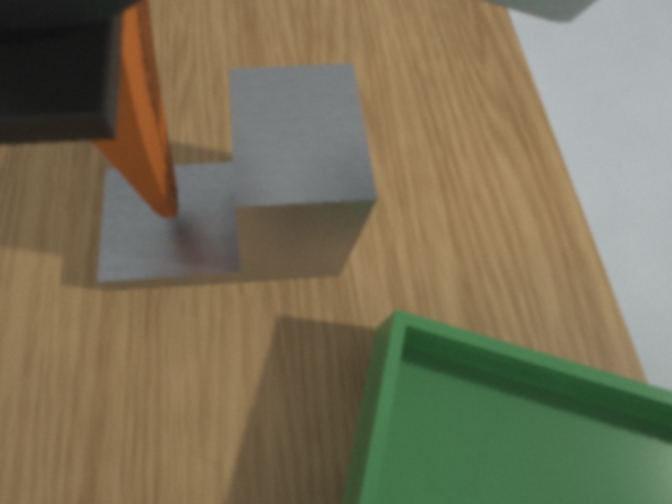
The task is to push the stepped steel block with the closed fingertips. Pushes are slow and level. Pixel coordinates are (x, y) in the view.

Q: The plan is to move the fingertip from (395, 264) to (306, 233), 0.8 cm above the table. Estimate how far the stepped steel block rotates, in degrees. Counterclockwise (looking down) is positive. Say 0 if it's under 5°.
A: 0
